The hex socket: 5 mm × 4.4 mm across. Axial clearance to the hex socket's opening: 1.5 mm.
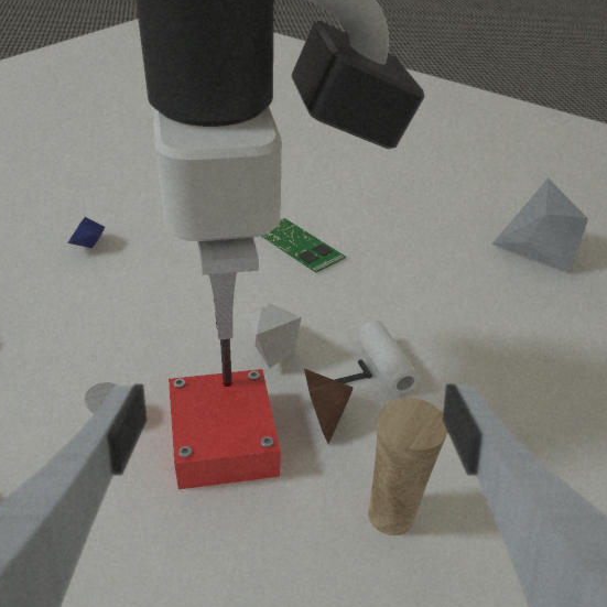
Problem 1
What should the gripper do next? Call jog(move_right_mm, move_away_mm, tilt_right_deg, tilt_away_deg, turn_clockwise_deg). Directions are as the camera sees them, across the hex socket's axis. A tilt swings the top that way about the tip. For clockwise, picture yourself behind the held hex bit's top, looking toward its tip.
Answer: jog(0.1, 0.0, 0, 0, 0)
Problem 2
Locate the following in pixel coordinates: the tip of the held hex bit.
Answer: (227, 381)
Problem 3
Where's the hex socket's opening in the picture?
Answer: (227, 383)
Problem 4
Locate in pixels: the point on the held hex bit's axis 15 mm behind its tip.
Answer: (226, 360)
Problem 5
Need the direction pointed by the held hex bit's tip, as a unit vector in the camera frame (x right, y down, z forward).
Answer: [-0.03, 0.72, 0.70]
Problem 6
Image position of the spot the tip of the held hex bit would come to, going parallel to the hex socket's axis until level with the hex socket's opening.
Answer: (227, 383)
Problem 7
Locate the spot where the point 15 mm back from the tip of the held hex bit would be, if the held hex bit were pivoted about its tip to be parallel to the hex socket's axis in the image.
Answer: (226, 360)
